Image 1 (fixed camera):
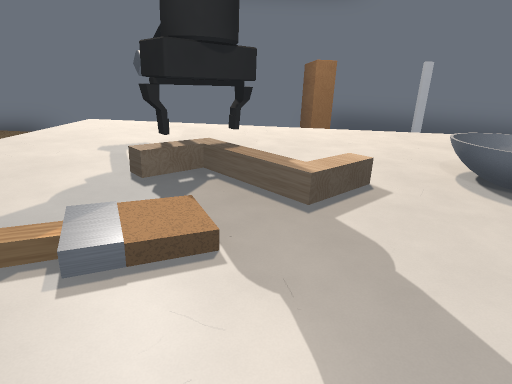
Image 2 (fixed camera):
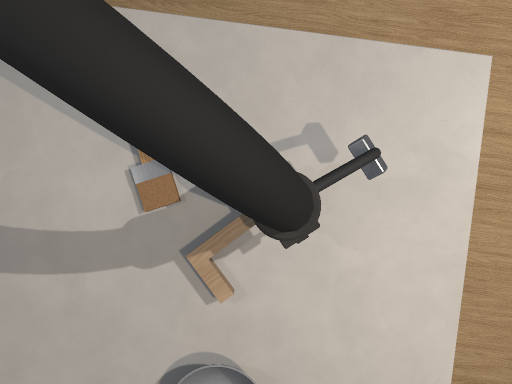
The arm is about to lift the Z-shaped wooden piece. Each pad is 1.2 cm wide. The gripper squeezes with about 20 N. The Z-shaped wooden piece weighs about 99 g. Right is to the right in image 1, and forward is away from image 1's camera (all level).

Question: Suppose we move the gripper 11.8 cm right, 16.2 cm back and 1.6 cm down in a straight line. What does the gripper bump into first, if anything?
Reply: The Z-shaped wooden piece
